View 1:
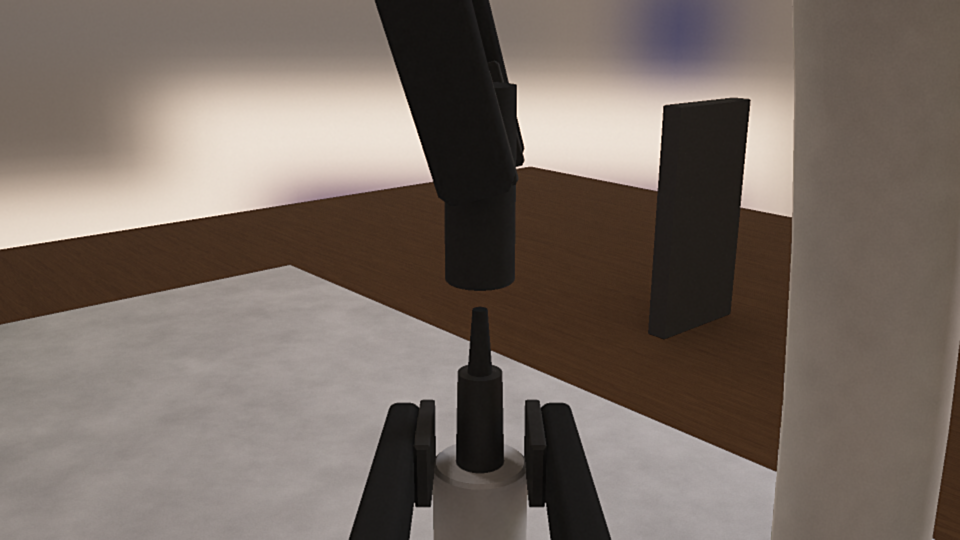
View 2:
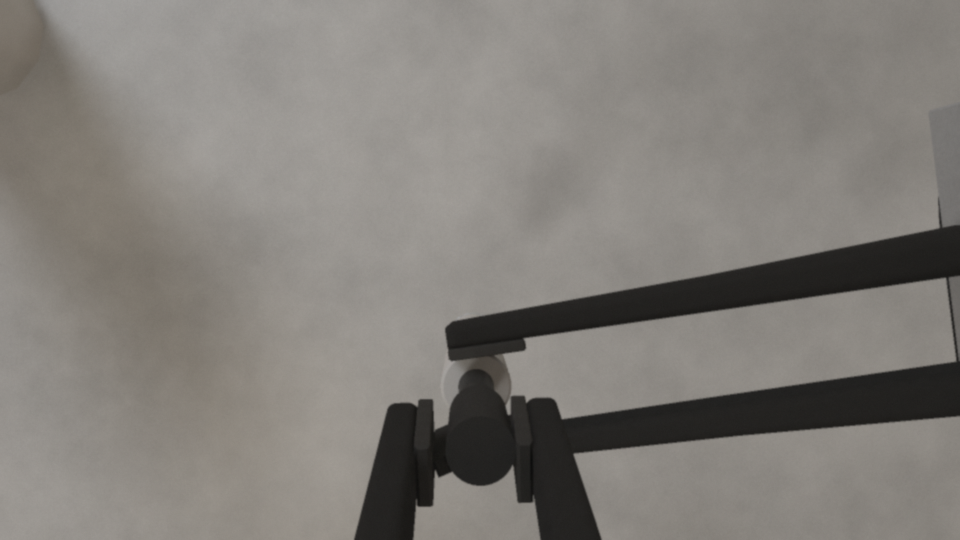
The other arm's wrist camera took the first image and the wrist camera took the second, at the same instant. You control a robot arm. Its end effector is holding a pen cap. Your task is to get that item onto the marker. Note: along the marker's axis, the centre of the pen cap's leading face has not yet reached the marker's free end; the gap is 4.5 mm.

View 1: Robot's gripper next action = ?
It's lined up and straight, so push it straight on.
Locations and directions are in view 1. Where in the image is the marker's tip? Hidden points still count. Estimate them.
[480, 309]
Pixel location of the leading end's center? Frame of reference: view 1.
[480, 280]
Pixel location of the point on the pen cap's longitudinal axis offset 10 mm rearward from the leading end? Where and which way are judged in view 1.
[480, 214]
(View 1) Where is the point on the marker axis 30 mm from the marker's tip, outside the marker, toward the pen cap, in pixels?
[480, 106]
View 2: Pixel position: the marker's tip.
[477, 409]
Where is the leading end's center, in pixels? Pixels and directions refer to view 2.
[478, 413]
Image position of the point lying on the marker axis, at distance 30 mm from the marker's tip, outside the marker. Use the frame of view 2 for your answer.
[480, 446]
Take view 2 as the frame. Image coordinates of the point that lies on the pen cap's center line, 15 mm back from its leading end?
[479, 431]
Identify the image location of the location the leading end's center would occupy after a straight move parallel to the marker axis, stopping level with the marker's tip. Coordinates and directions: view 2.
[477, 409]
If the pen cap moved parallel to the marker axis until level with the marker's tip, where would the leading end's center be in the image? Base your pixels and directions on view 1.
[480, 309]
